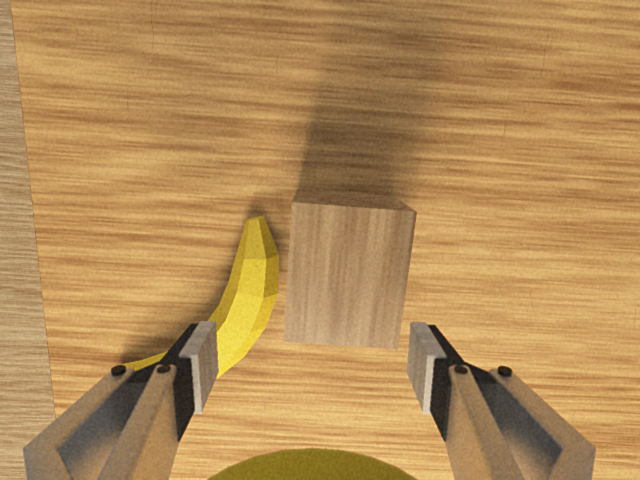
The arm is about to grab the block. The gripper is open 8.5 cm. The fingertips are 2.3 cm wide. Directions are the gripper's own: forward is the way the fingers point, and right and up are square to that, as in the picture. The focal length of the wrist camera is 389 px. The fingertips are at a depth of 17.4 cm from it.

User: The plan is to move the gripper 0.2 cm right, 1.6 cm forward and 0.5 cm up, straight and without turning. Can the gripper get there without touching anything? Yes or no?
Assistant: Yes
